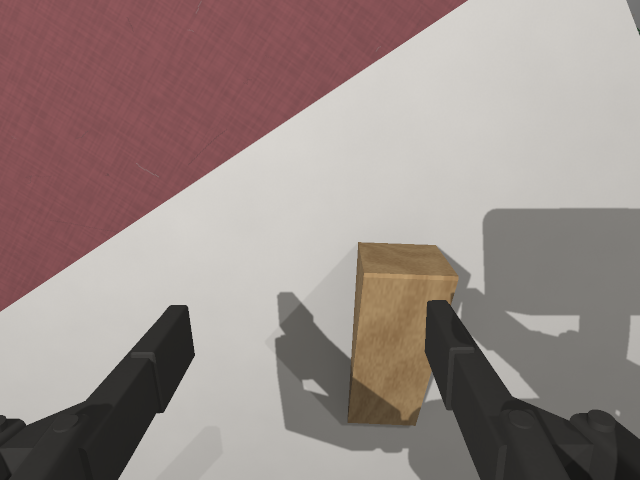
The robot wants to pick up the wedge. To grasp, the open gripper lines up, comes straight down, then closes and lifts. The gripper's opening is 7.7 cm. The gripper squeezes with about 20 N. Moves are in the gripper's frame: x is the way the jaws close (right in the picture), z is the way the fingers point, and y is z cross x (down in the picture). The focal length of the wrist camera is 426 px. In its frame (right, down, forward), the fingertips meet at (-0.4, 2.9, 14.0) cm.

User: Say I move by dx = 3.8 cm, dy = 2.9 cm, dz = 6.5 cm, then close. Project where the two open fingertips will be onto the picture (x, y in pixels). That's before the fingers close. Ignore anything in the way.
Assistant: (317, 314) and (474, 312)

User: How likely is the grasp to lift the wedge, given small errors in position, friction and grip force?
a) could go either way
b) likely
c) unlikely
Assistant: b
